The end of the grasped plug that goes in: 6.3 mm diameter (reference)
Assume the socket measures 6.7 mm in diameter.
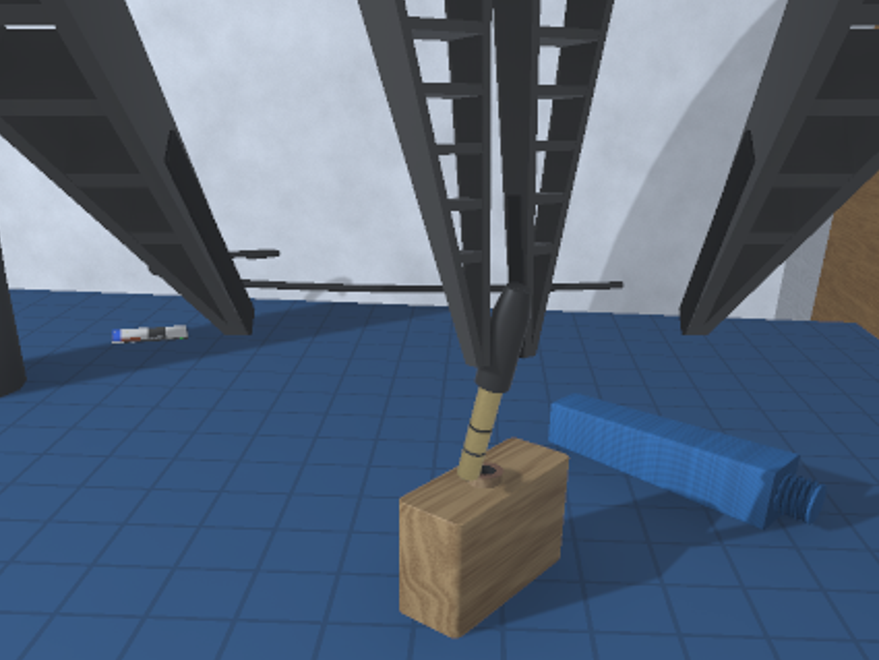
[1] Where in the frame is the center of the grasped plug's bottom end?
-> (467,476)
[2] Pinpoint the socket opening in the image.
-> (484,470)
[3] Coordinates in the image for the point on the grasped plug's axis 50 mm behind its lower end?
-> (511,313)
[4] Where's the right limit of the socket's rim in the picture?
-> (496,470)
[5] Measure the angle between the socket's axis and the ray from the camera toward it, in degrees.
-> 64 degrees
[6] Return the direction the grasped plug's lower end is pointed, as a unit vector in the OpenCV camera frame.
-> [-0.23, 0.80, 0.55]
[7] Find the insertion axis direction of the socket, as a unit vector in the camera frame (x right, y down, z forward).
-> [-0.04, 0.89, 0.45]
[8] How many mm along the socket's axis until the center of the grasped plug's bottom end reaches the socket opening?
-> 4 mm
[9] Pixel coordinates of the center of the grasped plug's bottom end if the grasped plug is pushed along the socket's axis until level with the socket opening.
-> (467,487)
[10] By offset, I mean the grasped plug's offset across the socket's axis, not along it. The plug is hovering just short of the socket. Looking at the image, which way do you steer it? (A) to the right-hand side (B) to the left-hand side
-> A
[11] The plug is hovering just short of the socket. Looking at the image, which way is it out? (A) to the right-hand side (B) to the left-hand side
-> B
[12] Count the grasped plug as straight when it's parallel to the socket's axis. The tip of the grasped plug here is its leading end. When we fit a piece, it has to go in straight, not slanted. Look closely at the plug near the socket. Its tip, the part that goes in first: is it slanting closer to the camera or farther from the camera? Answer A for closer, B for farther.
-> B
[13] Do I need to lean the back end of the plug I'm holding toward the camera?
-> No.
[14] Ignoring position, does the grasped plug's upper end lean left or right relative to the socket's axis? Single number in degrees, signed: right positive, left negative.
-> 11
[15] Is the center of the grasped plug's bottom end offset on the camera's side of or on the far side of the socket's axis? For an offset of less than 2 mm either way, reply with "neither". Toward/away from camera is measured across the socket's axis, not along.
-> Camera's side
